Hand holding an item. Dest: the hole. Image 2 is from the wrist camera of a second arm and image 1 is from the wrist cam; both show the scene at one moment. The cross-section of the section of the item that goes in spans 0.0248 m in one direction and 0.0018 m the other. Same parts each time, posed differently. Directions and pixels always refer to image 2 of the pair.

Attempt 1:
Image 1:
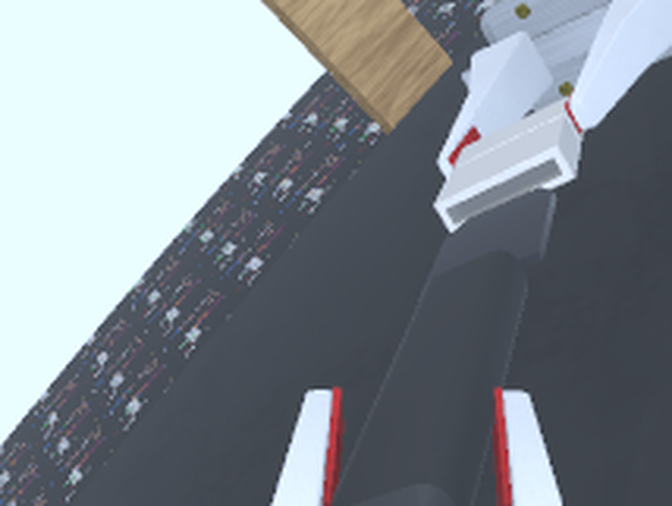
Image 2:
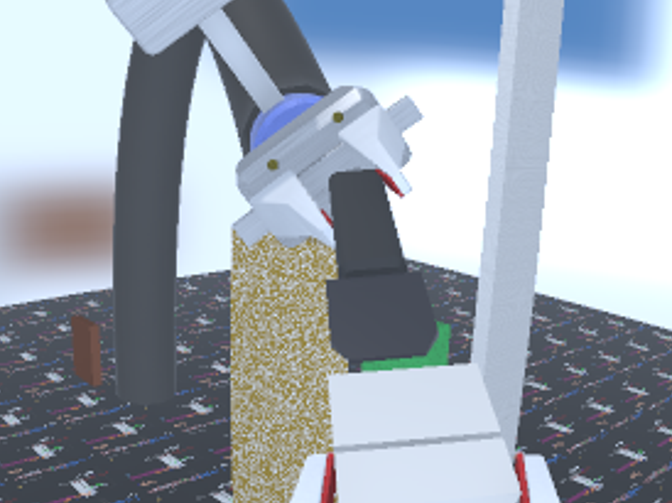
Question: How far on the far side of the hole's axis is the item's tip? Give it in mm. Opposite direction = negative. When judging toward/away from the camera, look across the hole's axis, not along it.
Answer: -0.6
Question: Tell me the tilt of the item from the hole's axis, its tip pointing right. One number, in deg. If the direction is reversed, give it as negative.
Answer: 0.0
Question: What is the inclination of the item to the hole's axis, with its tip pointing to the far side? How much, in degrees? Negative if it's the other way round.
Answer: 0.0
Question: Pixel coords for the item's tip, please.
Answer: (388, 358)

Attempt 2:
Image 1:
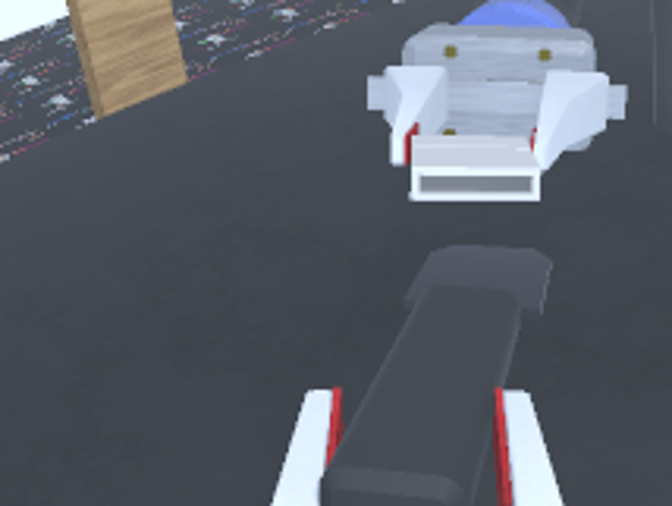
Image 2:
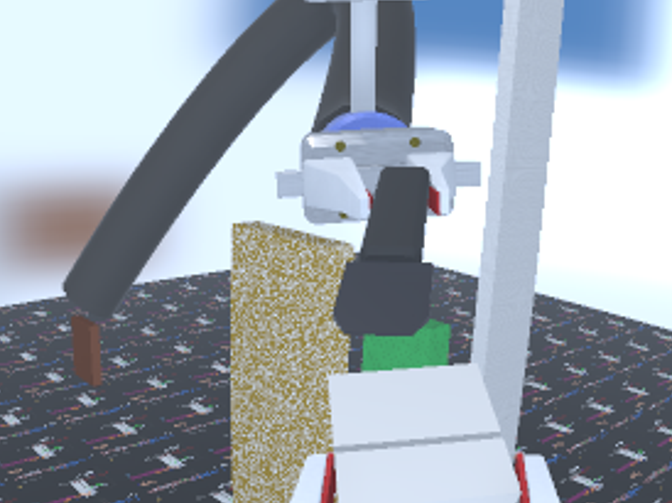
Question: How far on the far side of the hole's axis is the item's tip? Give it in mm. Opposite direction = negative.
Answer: 6.0
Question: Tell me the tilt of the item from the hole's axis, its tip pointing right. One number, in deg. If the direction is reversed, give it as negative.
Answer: -10.5
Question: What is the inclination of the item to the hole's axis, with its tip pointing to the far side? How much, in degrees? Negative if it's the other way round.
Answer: -1.4
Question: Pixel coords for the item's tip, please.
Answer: (377, 334)

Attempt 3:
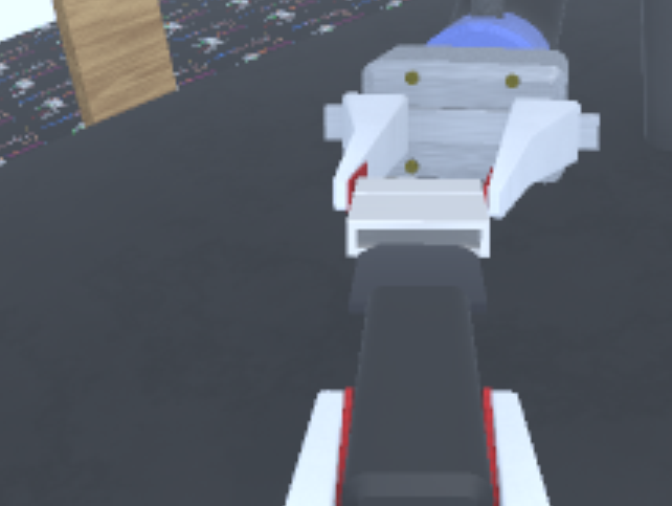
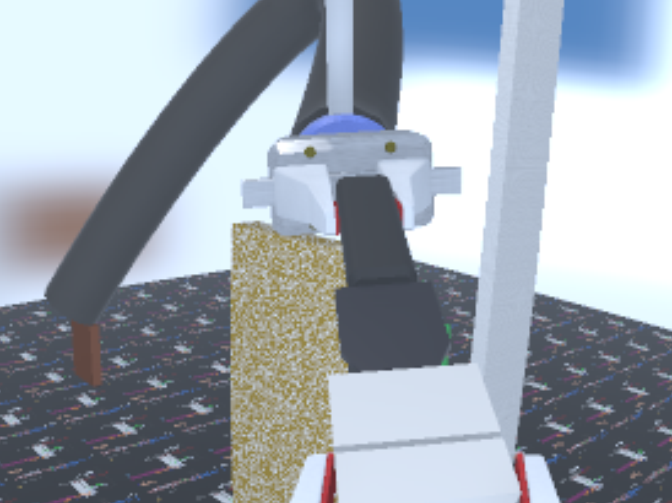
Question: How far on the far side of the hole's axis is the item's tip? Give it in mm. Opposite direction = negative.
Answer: 0.0
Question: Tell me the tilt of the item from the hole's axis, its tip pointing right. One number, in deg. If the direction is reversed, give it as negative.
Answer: 0.0
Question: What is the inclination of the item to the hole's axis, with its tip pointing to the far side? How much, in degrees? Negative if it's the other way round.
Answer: 0.0
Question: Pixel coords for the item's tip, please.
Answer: (400, 370)

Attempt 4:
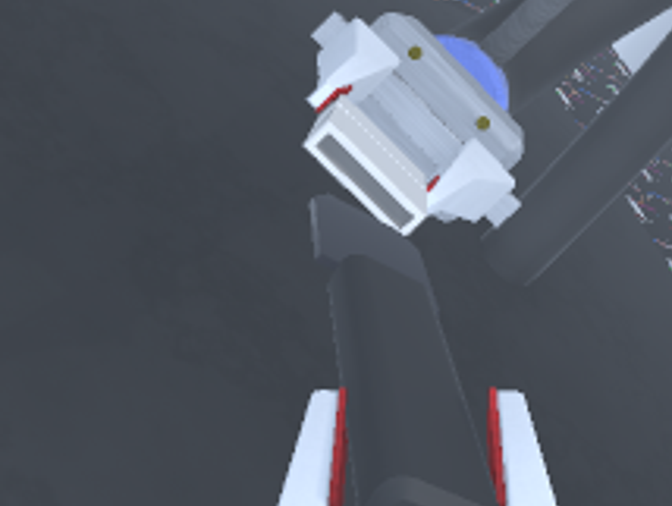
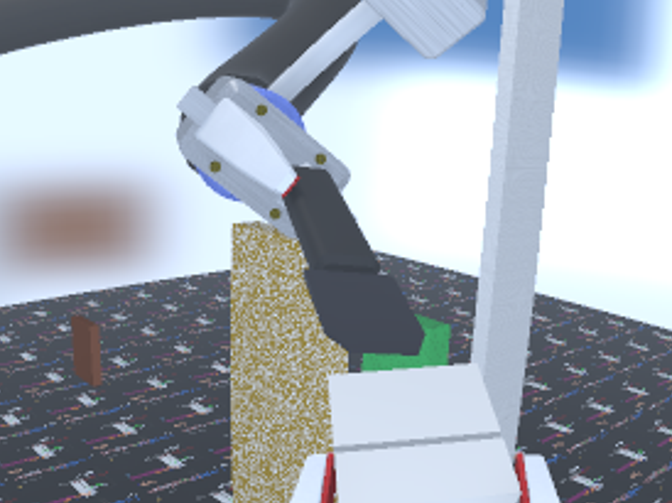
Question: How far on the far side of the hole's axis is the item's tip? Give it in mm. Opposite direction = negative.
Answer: 1.7
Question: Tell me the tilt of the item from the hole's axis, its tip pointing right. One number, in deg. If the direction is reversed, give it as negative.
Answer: 8.9
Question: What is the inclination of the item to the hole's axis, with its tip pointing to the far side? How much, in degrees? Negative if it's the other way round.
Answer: 3.0
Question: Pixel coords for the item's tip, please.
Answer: (384, 352)

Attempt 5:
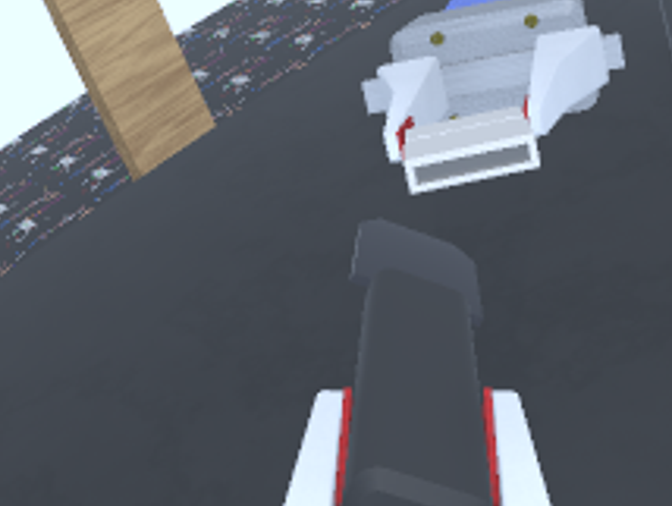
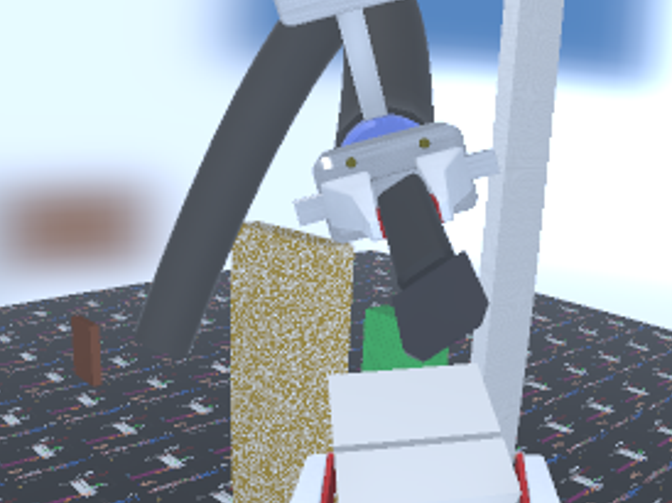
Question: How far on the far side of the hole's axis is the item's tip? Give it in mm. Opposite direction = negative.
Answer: 9.7
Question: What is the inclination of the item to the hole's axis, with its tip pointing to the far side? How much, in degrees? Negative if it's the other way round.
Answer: -2.1
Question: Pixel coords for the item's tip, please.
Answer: (451, 343)

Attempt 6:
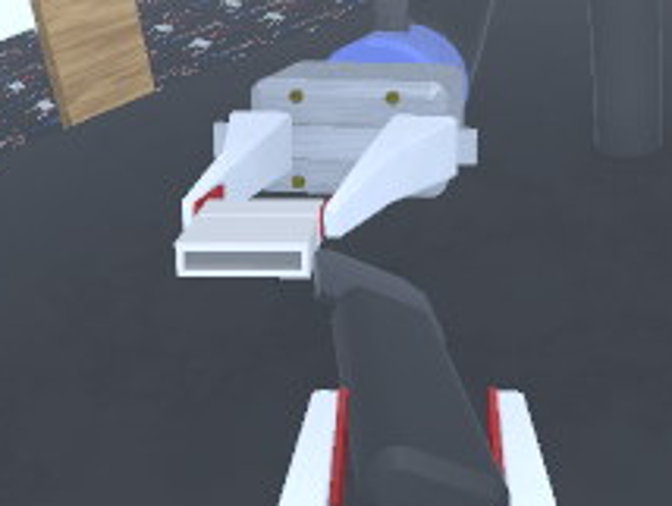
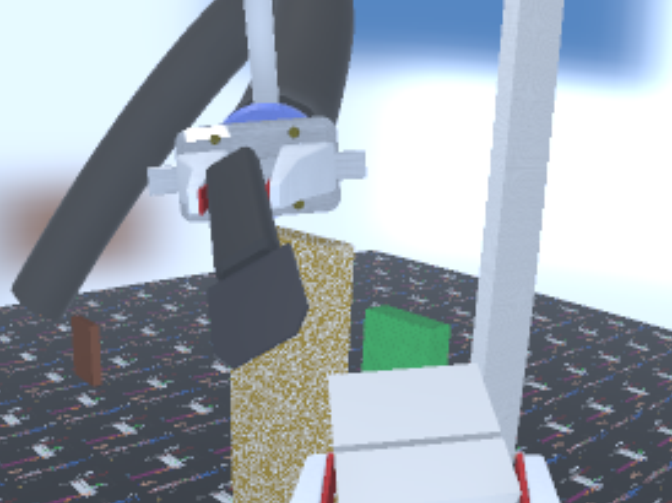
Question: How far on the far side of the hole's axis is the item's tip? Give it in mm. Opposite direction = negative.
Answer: -3.1
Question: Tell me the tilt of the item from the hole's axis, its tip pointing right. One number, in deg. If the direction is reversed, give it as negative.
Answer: 7.2
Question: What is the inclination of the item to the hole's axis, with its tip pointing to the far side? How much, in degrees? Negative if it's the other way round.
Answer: 3.2
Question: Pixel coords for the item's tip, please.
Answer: (264, 351)
